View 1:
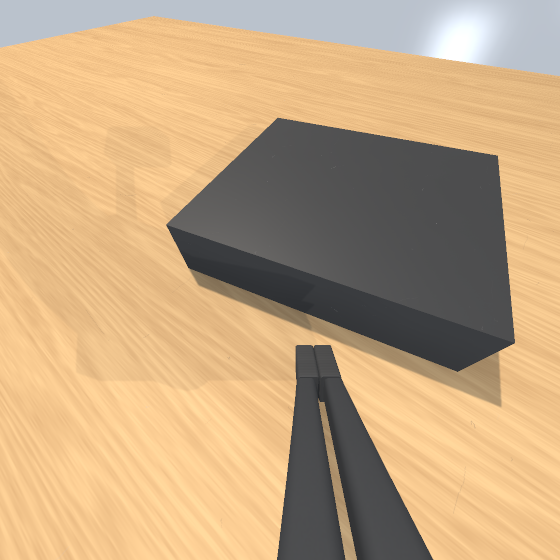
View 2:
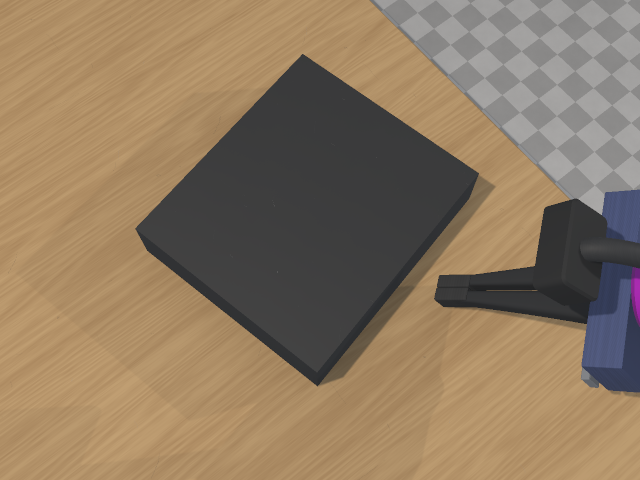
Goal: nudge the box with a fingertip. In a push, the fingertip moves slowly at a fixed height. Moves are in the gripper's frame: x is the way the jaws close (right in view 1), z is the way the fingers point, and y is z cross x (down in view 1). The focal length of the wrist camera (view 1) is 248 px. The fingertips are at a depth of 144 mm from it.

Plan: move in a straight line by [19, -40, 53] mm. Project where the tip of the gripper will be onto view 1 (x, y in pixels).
[332, 266]

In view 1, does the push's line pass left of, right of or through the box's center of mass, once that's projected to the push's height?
Through it

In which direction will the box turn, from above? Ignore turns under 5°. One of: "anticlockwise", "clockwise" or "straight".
straight

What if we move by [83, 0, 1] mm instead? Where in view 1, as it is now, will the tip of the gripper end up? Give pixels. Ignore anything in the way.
[456, 354]
